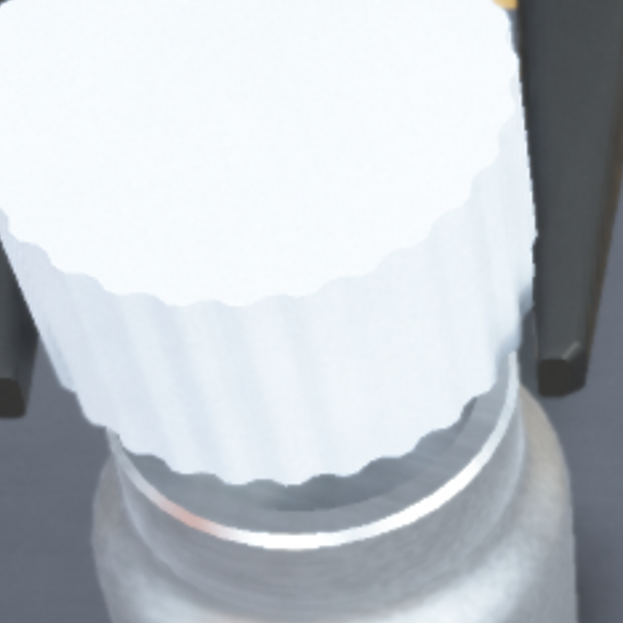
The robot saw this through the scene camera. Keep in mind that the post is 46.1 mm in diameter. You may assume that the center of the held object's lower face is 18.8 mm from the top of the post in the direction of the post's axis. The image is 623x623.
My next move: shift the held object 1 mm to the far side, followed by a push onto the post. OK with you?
No. Swing the held object's top 3° right and 6° to the far side, pivoting on its lower end. Then make that move, and slide it straight on.
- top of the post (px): (311, 375)
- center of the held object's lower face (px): (291, 273)
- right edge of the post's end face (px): (506, 343)
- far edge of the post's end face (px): (287, 234)
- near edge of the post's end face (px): (338, 531)
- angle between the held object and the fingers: 101°
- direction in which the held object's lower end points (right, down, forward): [-0.02, 0.54, 0.84]
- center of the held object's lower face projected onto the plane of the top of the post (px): (310, 385)
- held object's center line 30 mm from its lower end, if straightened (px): (255, 66)
